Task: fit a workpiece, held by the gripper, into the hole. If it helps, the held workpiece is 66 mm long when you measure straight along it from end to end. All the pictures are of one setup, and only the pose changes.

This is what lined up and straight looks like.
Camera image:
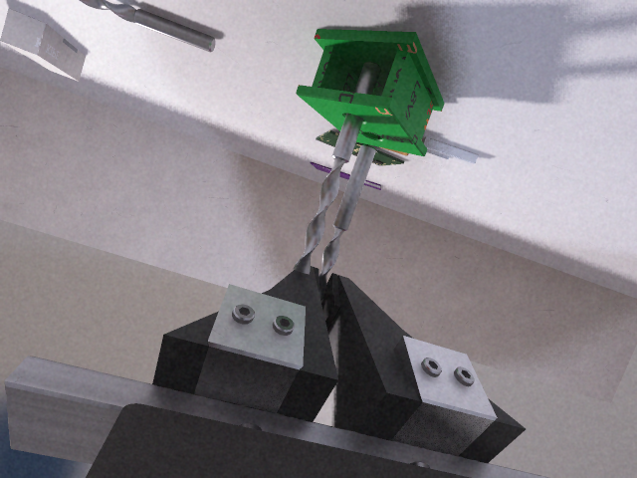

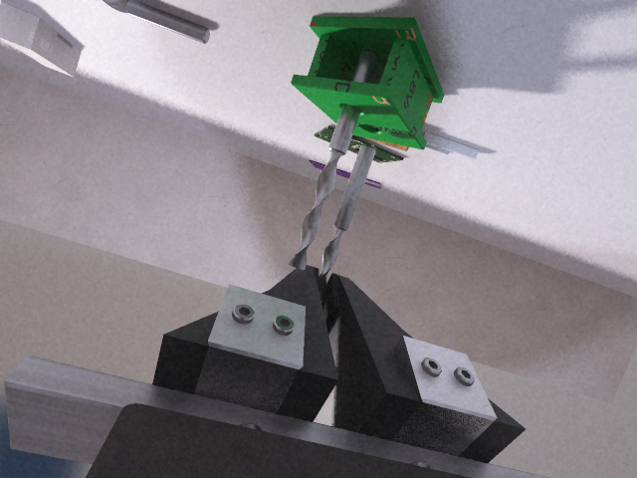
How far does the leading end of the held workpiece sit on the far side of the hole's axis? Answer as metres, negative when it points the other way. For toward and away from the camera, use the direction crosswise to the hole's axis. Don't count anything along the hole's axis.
0.0031
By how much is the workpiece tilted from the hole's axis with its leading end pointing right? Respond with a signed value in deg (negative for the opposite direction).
0
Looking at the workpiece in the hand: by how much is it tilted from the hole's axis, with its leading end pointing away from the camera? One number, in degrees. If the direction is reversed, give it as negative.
0
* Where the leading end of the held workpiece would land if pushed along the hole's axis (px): (373,132)
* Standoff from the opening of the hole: 0.0050 m

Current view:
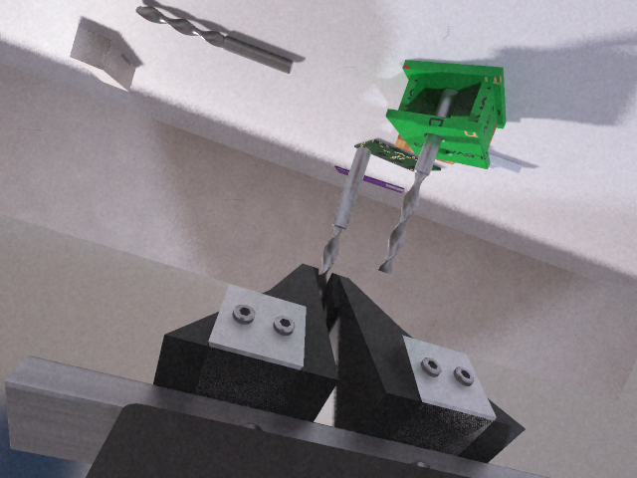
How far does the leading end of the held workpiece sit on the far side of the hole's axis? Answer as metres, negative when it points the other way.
-0.0129
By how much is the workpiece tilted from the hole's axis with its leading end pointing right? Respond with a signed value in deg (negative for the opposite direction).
-2
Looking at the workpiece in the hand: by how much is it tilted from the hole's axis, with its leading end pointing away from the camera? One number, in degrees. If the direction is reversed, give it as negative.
7
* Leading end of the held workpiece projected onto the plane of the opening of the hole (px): (374,120)
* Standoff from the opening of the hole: 0.0107 m

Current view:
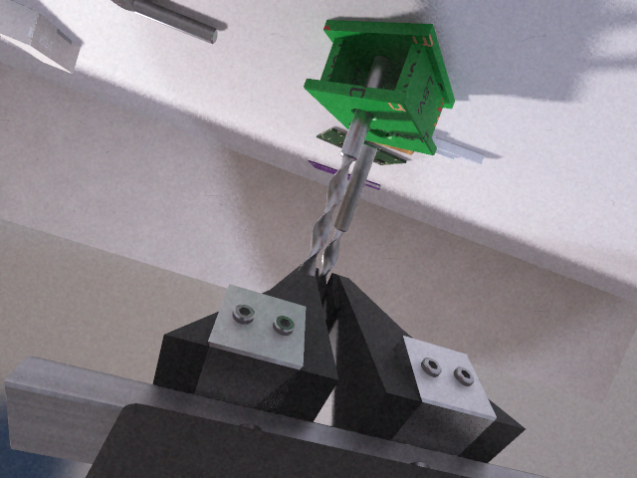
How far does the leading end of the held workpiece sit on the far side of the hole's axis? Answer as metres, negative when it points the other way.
-0.0003
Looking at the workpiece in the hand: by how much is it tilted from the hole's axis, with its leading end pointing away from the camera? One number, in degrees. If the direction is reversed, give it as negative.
-5
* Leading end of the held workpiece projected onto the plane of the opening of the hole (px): (375,131)
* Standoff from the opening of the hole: 0.0047 m

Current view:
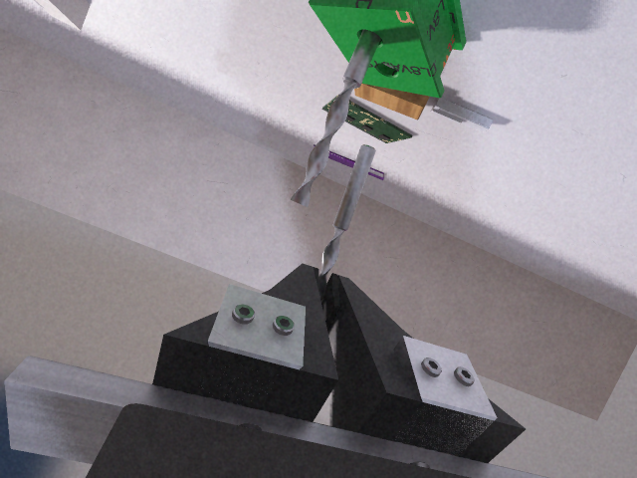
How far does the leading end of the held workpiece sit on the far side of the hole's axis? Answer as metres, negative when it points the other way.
0.0077
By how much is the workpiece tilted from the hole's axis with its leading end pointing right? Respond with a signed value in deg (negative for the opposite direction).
-4
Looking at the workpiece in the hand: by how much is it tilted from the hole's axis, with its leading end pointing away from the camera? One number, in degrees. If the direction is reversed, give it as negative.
-1
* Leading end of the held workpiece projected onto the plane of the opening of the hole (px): (395,85)
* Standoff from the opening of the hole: 0.0222 m

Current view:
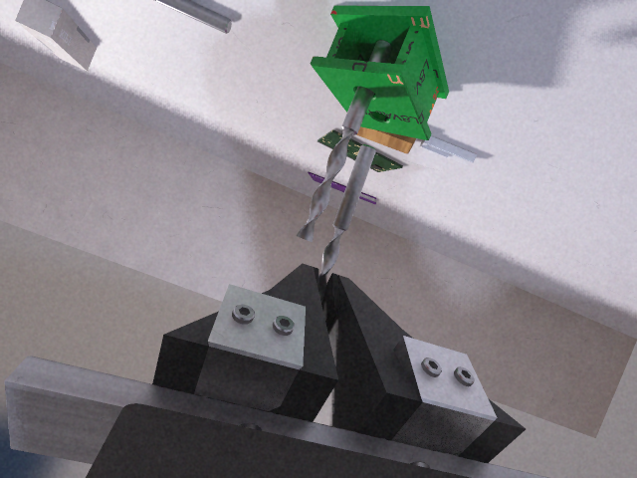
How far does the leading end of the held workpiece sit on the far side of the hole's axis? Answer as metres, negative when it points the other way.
-0.0036
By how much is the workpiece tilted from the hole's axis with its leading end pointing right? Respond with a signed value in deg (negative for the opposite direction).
-3
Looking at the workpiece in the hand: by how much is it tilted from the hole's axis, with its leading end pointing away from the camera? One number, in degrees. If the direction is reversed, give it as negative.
-4
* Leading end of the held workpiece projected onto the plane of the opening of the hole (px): (382,114)
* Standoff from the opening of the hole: 0.0121 m

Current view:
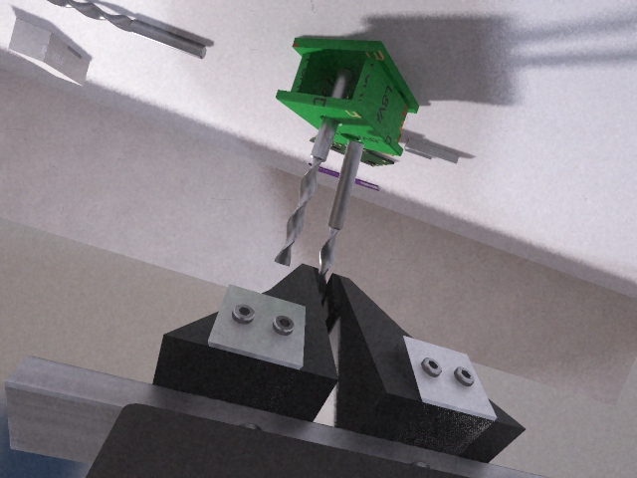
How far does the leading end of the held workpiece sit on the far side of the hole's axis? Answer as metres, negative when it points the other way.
-0.0117
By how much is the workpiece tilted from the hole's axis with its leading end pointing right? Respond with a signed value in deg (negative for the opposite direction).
-5
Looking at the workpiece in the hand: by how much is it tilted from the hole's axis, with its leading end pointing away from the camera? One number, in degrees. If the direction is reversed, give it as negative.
-5
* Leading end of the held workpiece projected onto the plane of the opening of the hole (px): (359,132)
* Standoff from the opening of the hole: 0.0031 m

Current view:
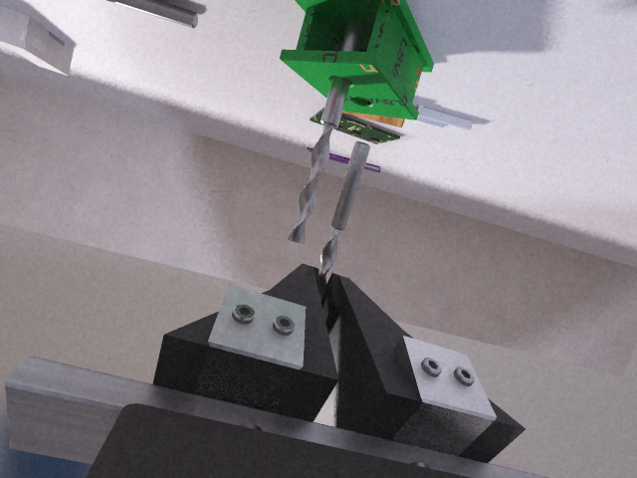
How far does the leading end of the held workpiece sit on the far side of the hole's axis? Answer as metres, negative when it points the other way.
-0.0020
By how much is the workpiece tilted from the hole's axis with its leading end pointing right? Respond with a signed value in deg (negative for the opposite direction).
1
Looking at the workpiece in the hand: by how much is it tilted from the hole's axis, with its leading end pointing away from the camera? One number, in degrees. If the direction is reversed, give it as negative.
-2
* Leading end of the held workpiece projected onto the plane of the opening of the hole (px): (374,103)
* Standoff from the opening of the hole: 0.0132 m
